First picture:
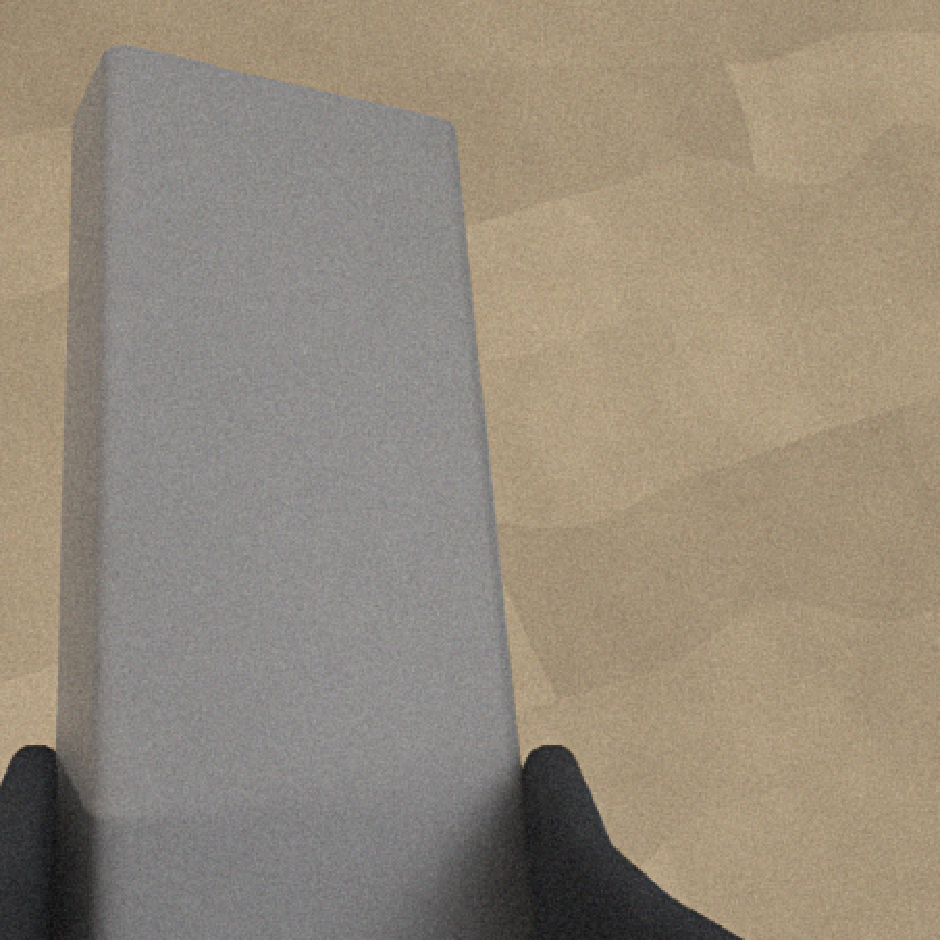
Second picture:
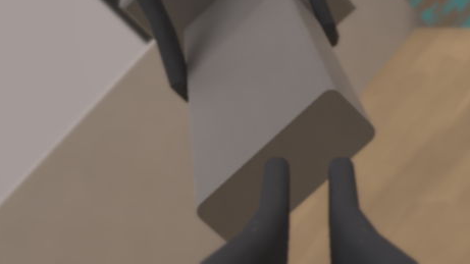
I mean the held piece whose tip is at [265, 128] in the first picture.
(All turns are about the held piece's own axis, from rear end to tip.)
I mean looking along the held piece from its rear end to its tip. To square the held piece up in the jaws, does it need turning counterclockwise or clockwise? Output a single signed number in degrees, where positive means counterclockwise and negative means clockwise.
22
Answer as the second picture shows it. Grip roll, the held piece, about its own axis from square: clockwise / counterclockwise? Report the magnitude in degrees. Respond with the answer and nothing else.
22° counterclockwise
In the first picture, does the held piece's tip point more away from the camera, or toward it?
away
